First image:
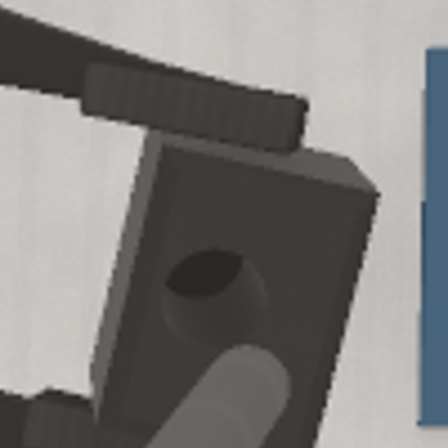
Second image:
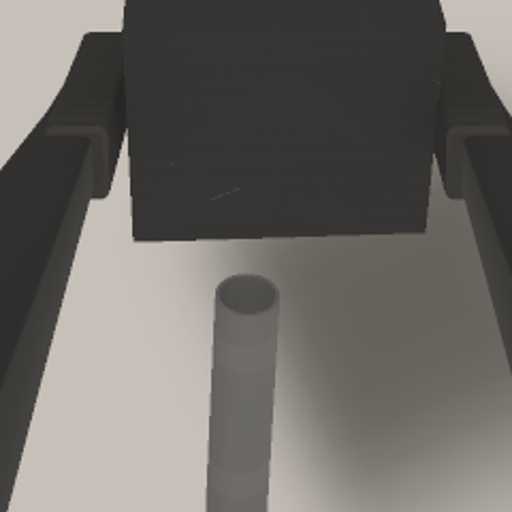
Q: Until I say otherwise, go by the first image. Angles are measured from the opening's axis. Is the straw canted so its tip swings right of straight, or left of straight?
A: Right
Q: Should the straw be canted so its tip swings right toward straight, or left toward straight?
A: Left
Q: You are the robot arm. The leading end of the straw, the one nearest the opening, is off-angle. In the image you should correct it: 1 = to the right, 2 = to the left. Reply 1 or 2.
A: 2
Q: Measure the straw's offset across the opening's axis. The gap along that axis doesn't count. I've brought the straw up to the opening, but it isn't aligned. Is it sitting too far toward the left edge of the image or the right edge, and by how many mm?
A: The right edge, 2.1 mm
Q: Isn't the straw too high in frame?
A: No
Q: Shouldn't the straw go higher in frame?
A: Yes
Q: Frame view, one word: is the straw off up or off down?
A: down
